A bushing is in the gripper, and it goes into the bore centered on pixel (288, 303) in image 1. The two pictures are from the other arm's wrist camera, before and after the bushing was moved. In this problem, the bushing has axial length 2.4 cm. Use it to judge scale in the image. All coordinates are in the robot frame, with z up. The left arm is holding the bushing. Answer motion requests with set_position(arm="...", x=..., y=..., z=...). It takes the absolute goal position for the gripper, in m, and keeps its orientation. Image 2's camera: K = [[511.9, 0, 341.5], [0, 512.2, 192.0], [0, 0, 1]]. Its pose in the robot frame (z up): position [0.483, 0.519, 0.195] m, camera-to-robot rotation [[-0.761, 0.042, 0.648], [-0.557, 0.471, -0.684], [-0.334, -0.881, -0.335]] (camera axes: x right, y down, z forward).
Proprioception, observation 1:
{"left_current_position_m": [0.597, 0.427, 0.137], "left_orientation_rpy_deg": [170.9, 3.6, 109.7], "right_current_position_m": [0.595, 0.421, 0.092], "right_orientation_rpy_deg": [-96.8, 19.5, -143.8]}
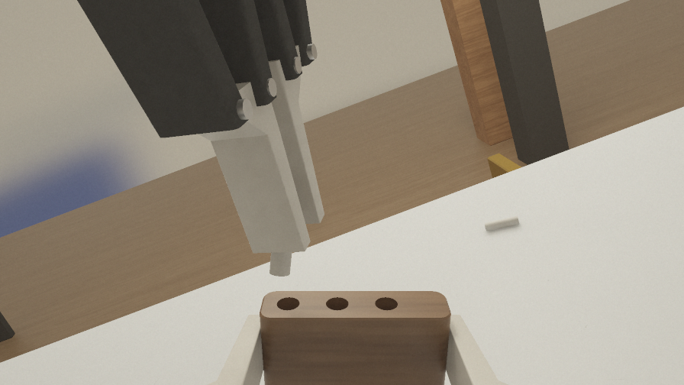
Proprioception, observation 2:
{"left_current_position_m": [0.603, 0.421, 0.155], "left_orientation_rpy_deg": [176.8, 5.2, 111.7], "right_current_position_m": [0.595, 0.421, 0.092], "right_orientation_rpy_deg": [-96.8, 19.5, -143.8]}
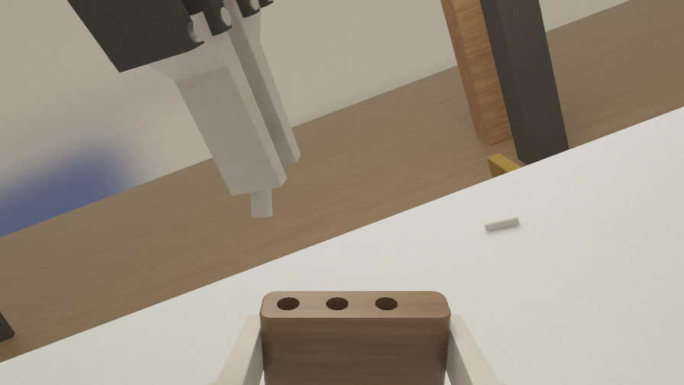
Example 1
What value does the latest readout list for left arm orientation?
[176.8, 5.2, 111.7]
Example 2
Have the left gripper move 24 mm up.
set_position(arm="left", x=0.603, y=0.421, z=0.179)
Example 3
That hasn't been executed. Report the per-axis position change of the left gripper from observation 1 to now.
[0.006, -0.006, 0.018]
